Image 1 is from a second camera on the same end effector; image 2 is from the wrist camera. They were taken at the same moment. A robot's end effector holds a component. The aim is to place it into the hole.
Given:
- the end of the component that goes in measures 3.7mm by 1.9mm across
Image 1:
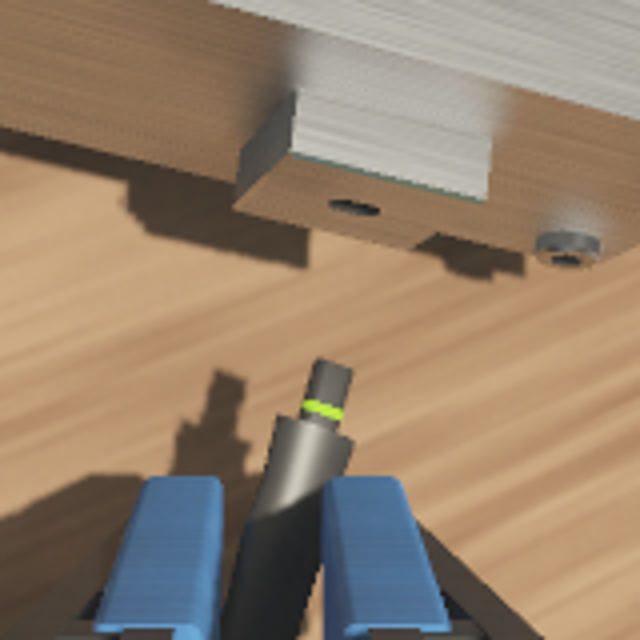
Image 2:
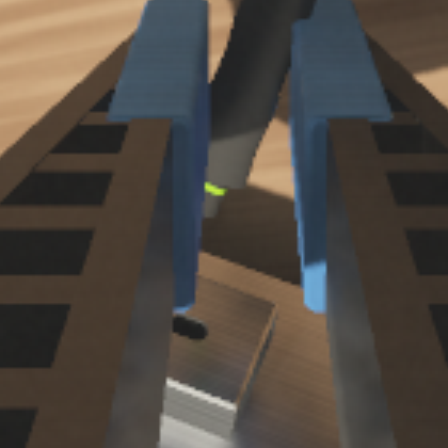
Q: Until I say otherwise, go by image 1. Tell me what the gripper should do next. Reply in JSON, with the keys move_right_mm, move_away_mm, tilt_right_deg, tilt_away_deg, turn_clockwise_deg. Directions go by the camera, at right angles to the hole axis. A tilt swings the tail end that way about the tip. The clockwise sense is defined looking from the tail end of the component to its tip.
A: {"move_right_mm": 0.1, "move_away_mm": -6.7, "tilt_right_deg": 9, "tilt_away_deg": -2, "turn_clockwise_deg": -2}

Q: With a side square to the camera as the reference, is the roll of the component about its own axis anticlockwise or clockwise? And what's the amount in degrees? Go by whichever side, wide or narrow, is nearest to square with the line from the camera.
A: Can't tell exactly from this view: somewhere between 57° clockwise and 13° clockwise. A closer look or another angle would help.

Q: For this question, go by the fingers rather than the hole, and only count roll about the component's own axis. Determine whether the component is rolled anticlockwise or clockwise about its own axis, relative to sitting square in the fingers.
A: Clockwise
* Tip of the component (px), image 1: (334, 365)
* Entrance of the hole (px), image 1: (354, 207)
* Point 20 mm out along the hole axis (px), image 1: (325, 443)
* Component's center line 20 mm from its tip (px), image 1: (269, 593)
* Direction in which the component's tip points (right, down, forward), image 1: [0.28, -0.94, 0.21]
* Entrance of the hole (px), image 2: (188, 327)
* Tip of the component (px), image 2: (201, 208)
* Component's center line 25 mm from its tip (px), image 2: (265, 36)
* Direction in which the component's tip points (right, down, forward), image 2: [-0.28, 0.82, 0.51]
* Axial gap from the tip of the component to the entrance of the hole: 11.8 mm
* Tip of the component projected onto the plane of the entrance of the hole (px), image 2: (191, 278)
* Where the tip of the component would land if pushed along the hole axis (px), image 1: (350, 234)

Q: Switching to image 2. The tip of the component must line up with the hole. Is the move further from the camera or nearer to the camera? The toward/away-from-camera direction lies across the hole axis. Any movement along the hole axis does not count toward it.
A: Nearer

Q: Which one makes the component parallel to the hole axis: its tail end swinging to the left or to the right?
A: Left

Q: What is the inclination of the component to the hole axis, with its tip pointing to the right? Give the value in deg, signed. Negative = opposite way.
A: -9
